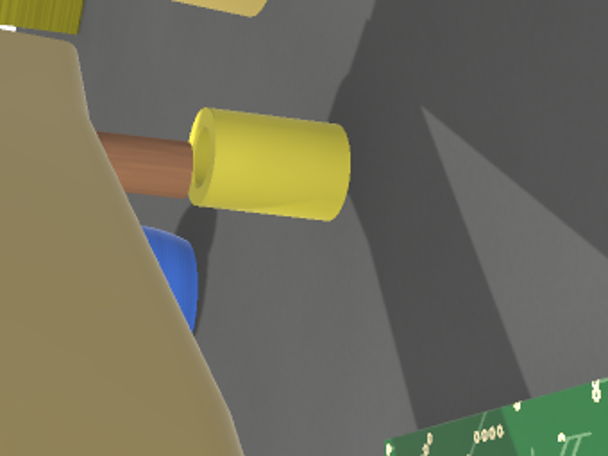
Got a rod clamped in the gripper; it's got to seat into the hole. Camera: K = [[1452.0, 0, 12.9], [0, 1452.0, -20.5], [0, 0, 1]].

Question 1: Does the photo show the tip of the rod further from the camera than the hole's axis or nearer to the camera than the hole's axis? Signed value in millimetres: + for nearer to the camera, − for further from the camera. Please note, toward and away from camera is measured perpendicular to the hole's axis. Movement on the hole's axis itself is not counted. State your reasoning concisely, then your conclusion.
Tip at x=185, y=170, hole at x=200, y=156
Gap along the axis ≈ 2.3 mm
Pushed straight in, it lands at x=203, y=172
Its miss has a component of 4.6 px nearer to the camera
Scale that way ≈ 2.27 px/mm
Offset = 4.6 / 2.27 = 2.0 mm
Answer: 2.0
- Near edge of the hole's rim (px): x=209, y=157
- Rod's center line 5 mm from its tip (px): x=147, y=165
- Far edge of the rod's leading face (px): x=179, y=169
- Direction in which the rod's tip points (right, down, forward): [0.99, 0.12, 0.11]
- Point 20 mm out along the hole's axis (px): x=47, y=137
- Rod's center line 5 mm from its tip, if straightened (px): x=147, y=165
